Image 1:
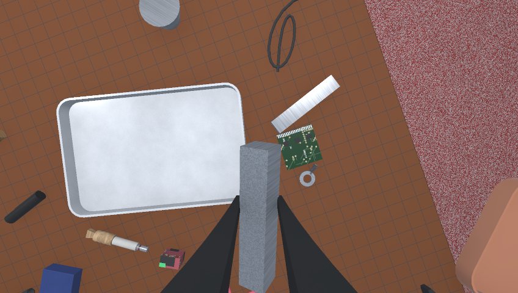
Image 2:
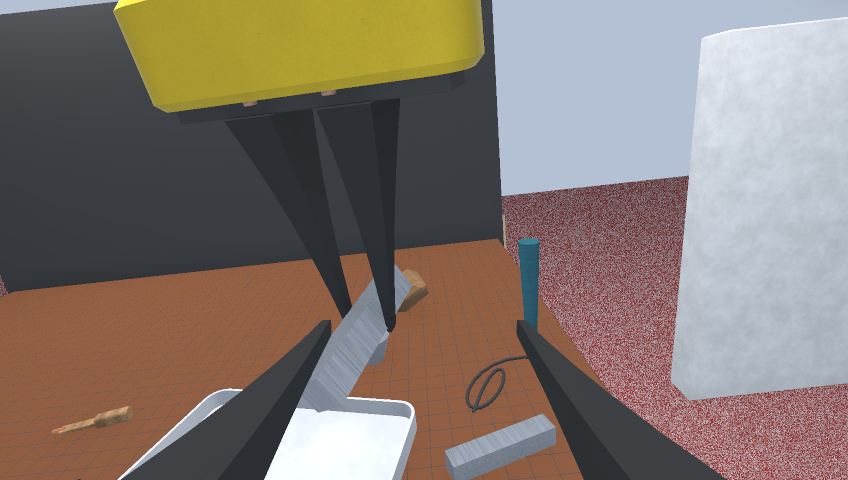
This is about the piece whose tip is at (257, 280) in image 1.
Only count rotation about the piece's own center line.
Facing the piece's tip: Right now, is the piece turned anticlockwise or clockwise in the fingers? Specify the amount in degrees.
28.3 deg anticlockwise
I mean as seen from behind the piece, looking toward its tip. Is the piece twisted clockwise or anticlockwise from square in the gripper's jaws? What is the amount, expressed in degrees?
28.3 deg clockwise
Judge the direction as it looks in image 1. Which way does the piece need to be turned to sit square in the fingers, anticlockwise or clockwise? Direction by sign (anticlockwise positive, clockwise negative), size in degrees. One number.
28.3
